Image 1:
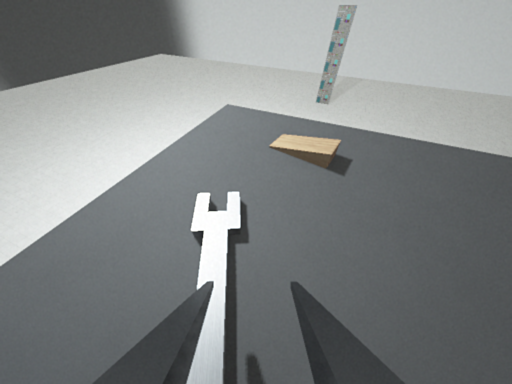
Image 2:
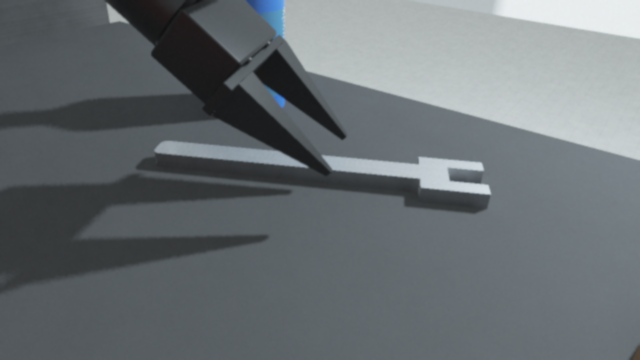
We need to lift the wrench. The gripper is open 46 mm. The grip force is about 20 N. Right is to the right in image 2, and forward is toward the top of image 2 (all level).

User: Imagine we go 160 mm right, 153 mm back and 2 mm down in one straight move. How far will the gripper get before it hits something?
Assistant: All the way
